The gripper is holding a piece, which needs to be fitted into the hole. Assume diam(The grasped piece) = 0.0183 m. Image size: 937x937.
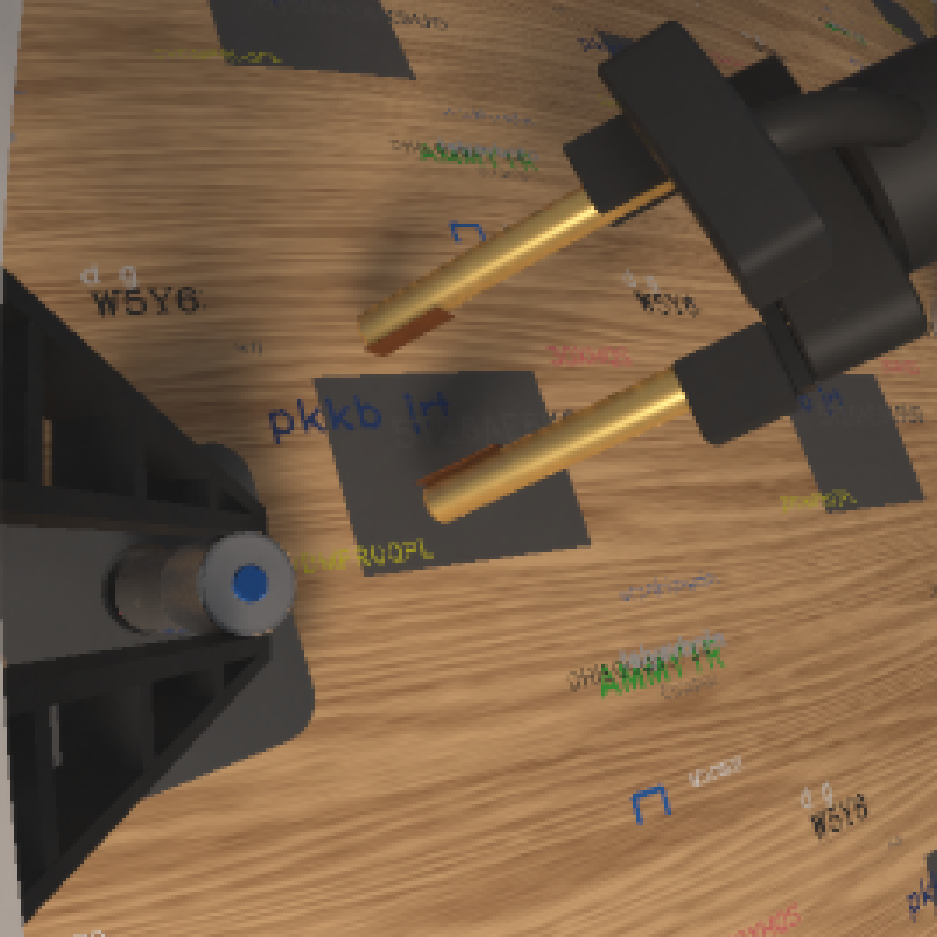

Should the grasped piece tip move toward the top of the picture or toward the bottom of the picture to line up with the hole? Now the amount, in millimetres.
Up, 1.0 mm
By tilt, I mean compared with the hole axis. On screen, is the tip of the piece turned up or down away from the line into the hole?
down
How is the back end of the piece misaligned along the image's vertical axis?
Tilted up
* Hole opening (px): (145, 588)
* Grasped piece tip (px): (151, 593)
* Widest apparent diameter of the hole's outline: 77 px
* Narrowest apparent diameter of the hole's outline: 74 px
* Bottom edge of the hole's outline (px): (145, 627)
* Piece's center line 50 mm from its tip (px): (220, 586)
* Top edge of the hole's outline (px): (145, 549)
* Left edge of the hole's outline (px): (107, 588)
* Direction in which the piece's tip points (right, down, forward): [-0.41, 0.03, 0.91]
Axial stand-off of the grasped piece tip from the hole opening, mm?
Unclear from nearly end-on: about 8 to 32 mm. A side view would help.
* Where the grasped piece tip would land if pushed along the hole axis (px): (140, 592)
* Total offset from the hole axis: 1.7 mm
